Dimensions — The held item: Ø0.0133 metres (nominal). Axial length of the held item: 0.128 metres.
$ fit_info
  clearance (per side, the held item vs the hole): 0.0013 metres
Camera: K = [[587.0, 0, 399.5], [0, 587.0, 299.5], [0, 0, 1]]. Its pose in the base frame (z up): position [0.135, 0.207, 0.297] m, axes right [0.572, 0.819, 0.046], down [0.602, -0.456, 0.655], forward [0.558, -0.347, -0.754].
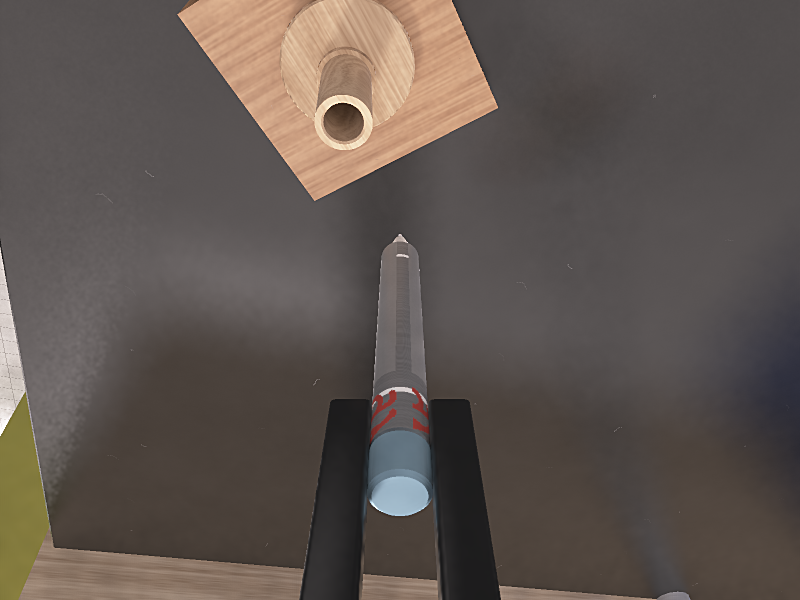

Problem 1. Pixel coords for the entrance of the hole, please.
(343, 123)

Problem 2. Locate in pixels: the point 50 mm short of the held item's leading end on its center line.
(399, 299)

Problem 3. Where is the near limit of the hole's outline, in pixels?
(342, 103)

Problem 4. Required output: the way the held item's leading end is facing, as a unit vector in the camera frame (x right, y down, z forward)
[0.00, -0.50, 0.87]

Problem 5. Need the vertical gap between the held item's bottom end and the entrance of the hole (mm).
31 mm

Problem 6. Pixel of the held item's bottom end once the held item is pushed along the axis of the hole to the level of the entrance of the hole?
(396, 194)

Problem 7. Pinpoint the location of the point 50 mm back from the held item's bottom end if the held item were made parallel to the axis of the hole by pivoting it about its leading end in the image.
(407, 323)

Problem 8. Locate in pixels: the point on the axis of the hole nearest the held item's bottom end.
(341, 160)

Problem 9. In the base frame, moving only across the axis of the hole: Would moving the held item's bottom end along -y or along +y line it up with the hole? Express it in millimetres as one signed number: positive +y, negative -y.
2

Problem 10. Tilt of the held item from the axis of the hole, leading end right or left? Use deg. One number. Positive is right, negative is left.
3

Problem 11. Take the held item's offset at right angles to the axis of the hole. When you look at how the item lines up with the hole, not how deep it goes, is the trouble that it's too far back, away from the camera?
Yes

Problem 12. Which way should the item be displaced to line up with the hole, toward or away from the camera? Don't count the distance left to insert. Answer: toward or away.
toward

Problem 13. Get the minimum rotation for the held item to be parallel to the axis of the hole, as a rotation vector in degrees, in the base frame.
[4, 10, 0]

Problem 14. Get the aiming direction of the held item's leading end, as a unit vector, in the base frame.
[0.18, -0.07, -0.98]

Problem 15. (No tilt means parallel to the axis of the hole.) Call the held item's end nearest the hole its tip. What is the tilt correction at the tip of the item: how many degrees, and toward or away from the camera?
11° toward the camera

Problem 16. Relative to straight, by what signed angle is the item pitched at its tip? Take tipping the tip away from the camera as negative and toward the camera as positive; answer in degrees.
-11°

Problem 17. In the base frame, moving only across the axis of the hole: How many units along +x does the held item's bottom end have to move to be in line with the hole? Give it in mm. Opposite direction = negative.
-38
